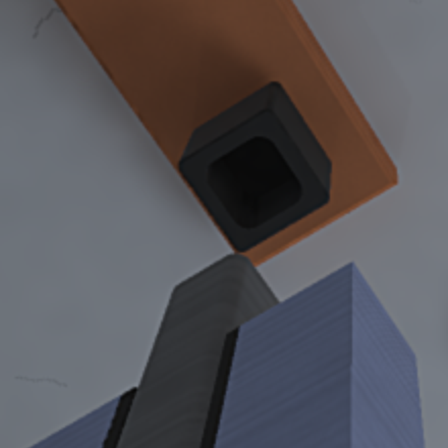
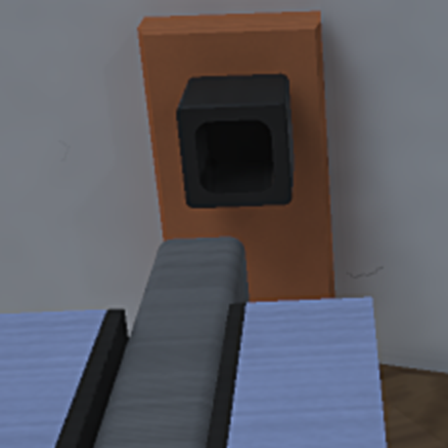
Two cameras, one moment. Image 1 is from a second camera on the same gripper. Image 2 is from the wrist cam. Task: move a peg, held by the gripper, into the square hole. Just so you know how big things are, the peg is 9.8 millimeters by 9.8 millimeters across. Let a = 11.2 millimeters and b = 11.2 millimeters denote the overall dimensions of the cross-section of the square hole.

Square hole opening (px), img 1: (254, 183)
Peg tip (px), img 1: (229, 304)
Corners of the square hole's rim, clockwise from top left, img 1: (198, 170), (265, 129), (309, 196), (243, 234)
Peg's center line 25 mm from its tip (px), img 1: (203, 413)
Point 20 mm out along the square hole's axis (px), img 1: (242, 231)
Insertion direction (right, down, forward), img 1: [-0.06, -0.45, 0.89]
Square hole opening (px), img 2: (235, 157)
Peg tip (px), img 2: (204, 276)
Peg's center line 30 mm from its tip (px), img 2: (174, 410)
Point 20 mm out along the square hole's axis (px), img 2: (225, 204)
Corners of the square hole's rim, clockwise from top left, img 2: (193, 122), (270, 119), (275, 191), (200, 194)
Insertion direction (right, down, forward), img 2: [-0.06, -0.45, 0.89]
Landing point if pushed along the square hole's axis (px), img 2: (230, 156)
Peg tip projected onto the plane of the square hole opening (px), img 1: (258, 182)

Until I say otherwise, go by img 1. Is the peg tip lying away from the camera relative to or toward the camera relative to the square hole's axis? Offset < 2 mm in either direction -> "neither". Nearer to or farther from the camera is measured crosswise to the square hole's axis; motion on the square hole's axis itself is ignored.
neither

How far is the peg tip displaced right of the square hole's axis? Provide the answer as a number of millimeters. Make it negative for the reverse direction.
0.5
